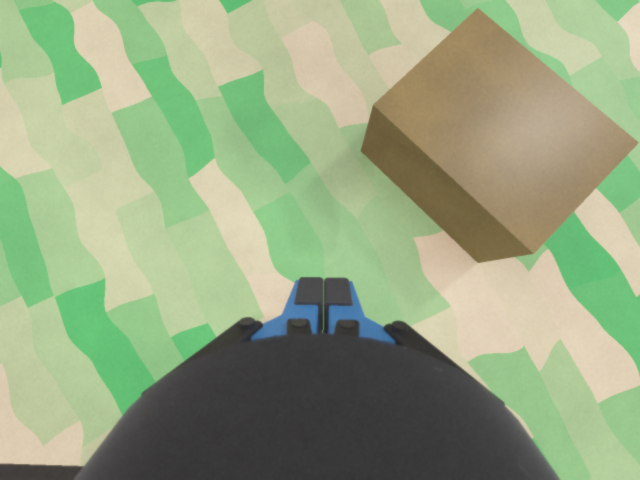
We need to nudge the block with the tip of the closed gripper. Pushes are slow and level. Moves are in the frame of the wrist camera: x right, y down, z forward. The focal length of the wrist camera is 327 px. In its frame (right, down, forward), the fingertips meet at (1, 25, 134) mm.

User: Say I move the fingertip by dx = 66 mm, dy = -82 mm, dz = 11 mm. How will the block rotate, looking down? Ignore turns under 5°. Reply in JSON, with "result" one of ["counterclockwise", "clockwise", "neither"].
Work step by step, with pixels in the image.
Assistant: The push goes from (323, 301) to (470, 114).
In the image, it goes mostly up.
The center of mass is at (477, 147). Projected to the push's height, it's at (483, 142).
The push's line passes left of the center of mass.
Pushing up, left of the center of mass, turns it clockwise.
Answer: {"result": "clockwise"}

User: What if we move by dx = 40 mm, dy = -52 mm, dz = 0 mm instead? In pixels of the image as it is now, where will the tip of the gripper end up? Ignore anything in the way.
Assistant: (421, 174)

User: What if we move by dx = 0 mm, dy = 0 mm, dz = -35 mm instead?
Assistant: (324, 323)

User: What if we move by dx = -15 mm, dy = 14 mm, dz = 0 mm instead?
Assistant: (285, 335)
